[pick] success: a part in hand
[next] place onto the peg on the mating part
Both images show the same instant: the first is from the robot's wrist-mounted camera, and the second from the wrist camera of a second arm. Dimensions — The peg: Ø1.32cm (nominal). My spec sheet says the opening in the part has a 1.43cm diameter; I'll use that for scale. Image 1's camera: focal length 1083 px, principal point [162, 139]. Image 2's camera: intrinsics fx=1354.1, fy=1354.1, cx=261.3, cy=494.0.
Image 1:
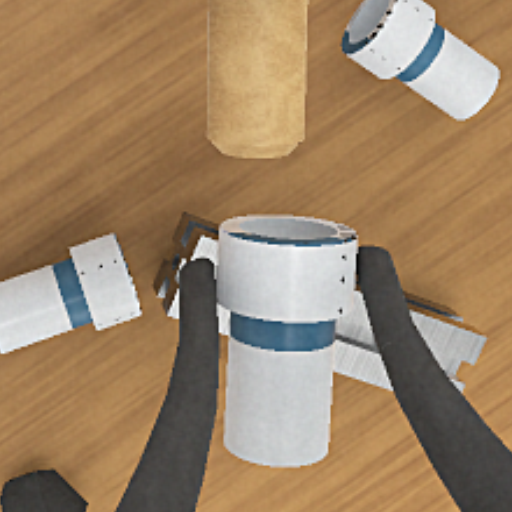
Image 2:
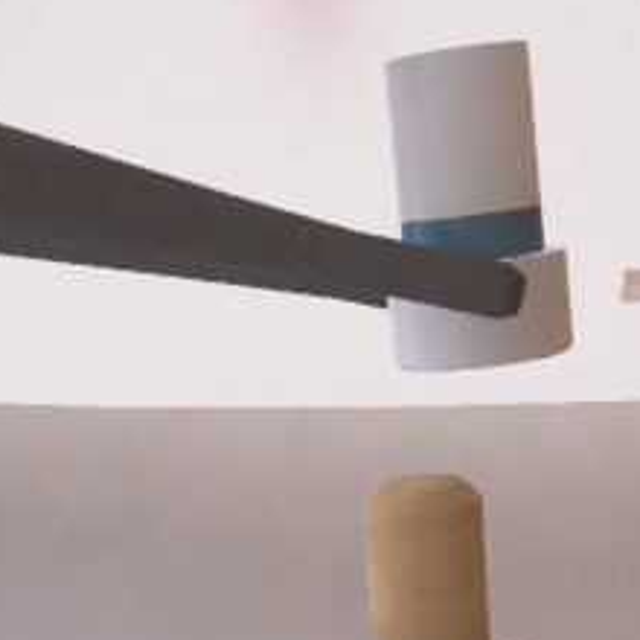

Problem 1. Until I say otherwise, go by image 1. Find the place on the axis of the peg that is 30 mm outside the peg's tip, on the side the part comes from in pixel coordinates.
[251, 360]
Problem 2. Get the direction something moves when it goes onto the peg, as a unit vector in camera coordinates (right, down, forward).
[0.00, -0.98, -0.18]
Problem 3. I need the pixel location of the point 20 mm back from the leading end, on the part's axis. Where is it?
[280, 360]
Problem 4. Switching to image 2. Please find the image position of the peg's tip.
[421, 481]
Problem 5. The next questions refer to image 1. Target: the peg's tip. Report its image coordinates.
[255, 151]
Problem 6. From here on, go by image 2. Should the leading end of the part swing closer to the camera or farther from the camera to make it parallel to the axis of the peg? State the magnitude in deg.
2° closer
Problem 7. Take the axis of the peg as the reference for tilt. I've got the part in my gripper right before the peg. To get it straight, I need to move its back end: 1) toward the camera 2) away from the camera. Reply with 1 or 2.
2
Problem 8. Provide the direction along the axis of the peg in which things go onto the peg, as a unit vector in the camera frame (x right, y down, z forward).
[0.08, 0.98, 0.18]
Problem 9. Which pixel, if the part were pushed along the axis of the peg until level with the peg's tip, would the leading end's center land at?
[489, 467]
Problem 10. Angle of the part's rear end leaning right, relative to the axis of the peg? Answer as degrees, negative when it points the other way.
-2
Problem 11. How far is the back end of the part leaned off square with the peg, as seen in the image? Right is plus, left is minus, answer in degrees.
-2°
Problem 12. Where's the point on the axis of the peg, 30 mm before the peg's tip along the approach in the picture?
[404, 207]
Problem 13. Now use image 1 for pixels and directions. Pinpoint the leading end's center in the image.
[287, 228]
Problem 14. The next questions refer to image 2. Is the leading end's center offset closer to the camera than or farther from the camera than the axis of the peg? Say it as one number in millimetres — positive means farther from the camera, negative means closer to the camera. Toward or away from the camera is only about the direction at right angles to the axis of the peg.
+6.3
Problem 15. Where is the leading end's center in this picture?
[483, 355]
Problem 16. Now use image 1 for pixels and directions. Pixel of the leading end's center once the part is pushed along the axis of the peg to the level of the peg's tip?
[290, 141]
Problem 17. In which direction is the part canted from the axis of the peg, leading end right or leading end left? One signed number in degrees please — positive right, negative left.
+2
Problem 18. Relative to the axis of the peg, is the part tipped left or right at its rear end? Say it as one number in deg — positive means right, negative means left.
-2
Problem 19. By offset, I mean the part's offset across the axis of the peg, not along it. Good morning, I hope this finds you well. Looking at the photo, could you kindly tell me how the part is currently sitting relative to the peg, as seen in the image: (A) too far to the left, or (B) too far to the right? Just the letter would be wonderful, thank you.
B
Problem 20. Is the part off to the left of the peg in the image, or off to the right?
It's off to the right.
